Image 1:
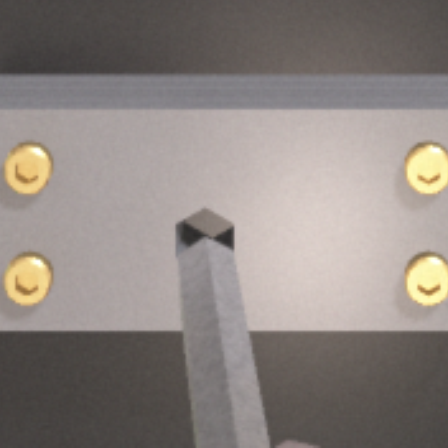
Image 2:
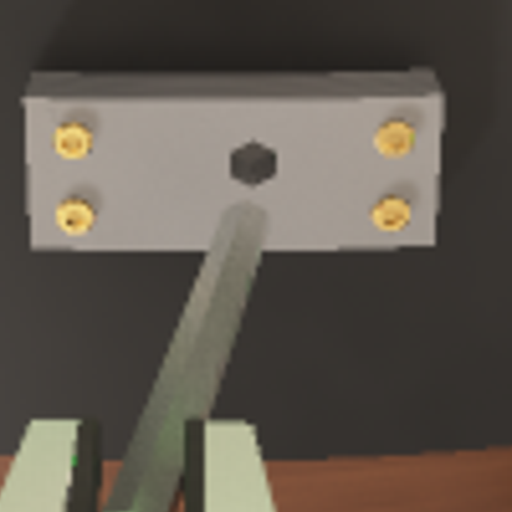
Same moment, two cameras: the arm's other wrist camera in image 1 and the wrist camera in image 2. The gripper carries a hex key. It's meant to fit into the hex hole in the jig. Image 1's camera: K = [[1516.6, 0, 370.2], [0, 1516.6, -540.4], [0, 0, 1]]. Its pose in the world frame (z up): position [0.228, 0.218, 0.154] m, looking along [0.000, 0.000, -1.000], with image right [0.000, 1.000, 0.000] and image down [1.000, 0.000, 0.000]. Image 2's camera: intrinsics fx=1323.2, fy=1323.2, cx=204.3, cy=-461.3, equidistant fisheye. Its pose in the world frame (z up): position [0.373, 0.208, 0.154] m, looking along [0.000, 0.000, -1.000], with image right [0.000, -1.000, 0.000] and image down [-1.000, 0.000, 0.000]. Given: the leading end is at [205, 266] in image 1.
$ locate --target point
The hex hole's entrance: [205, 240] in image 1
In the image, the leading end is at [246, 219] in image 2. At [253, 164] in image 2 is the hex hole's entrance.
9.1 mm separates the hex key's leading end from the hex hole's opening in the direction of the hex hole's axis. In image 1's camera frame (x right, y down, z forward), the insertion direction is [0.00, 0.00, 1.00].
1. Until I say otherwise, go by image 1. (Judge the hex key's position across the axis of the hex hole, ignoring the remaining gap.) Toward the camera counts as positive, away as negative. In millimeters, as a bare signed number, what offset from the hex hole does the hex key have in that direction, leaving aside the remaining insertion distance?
2.6

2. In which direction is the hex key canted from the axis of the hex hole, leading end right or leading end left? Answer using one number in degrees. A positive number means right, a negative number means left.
-11

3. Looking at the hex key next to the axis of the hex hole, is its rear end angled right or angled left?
Right

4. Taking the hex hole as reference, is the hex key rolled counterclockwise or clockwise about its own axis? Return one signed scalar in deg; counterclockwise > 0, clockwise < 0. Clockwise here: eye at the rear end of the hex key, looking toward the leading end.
0

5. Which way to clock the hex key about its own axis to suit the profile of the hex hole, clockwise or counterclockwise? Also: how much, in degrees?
0°

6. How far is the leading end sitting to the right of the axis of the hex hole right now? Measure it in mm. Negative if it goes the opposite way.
+0.5

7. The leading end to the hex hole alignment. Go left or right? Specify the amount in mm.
Left, 0.5 mm
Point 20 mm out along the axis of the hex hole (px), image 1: [177, 370]
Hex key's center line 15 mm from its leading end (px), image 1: [220, 370]
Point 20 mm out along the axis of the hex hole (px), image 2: [260, 249]
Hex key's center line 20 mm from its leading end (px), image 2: [213, 313]
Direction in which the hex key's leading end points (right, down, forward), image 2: [0.19, 0.01, 0.98]
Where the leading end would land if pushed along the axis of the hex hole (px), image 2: [244, 182]
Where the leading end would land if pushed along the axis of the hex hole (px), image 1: [215, 214]

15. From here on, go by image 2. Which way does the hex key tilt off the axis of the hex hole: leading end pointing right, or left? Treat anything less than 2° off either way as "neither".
Right

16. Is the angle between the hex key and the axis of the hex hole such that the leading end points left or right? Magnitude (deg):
Right, 11°
